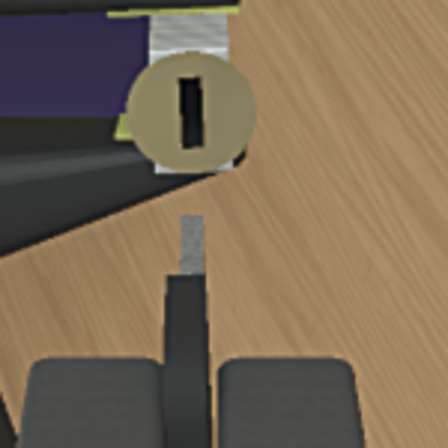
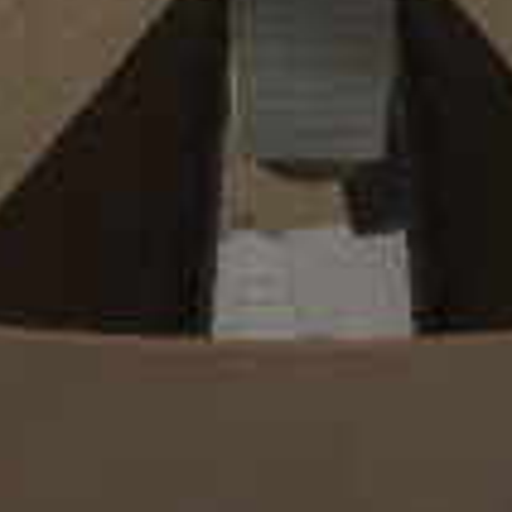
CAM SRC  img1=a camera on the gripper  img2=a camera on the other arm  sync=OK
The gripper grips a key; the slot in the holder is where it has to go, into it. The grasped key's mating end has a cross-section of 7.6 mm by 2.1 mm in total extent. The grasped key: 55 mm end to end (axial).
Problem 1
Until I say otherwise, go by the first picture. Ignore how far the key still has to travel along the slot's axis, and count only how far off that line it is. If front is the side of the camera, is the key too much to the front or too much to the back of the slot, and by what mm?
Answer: Too much to the back, 7 mm.
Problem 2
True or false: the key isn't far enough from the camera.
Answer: False
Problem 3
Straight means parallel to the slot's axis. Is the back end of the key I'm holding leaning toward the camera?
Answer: Yes.
